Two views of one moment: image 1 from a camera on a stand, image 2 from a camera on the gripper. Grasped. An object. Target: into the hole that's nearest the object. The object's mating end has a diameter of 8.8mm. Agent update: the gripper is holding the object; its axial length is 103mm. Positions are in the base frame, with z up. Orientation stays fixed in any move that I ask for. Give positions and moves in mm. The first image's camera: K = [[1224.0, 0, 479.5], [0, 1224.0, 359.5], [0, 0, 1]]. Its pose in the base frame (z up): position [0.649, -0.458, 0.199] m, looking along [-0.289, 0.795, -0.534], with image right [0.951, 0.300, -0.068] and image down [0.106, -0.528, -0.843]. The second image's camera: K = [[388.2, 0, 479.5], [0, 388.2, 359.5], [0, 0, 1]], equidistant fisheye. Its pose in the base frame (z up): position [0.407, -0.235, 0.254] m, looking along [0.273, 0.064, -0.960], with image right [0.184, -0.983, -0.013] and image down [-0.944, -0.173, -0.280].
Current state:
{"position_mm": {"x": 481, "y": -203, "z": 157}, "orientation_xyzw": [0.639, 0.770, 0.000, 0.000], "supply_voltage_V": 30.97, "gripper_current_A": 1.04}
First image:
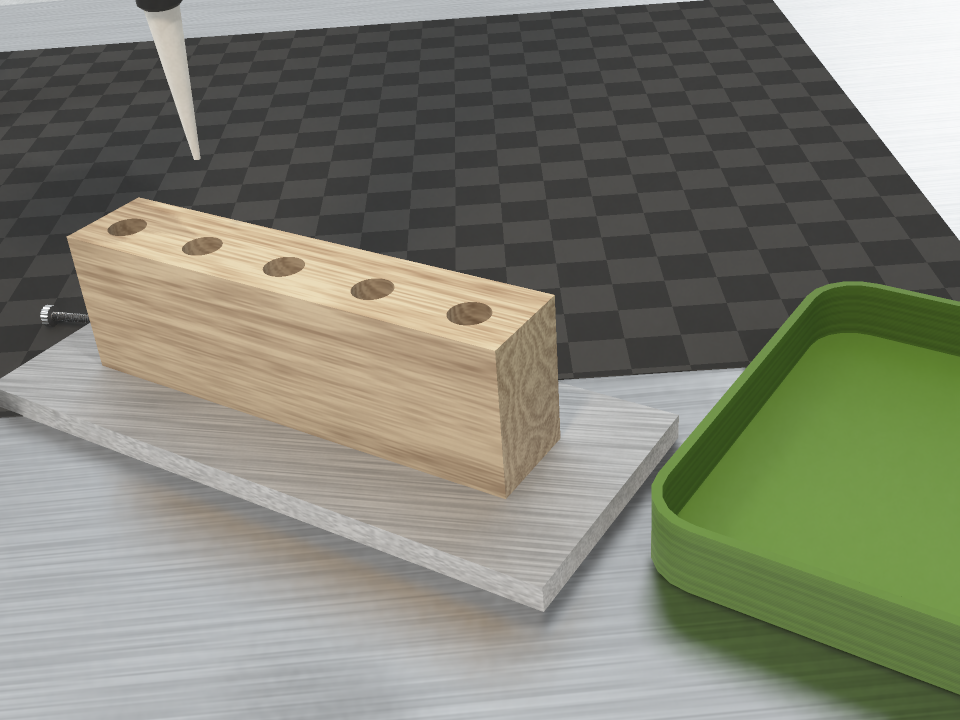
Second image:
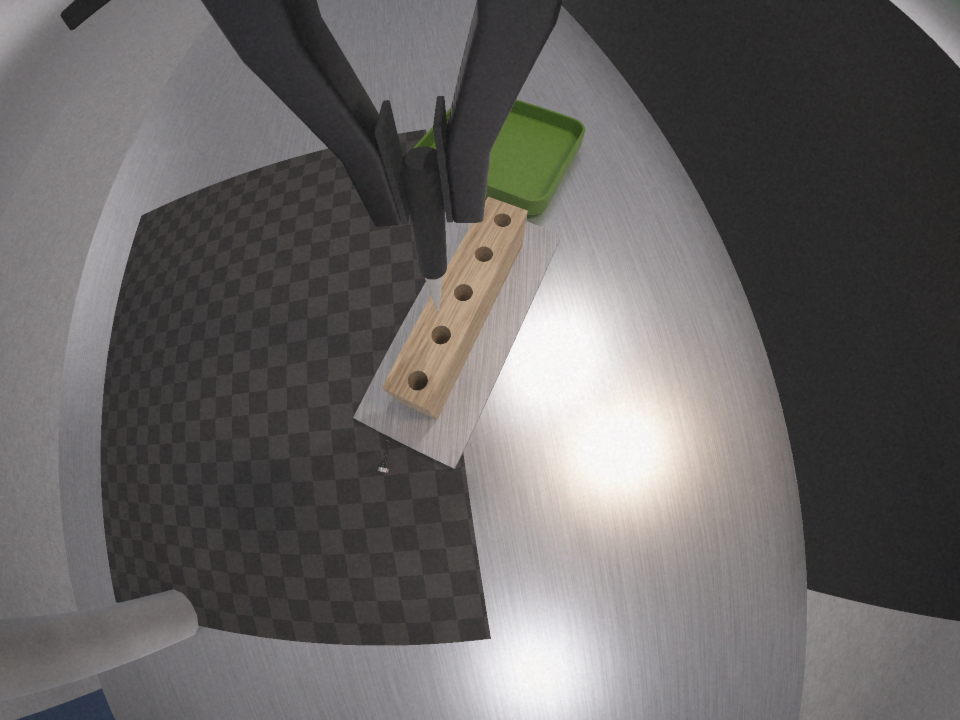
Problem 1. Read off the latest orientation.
[0.639, 0.770, 0.000, 0.000]
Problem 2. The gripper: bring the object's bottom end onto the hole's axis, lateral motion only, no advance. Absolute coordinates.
{"x": 477, "y": -203, "z": 157}
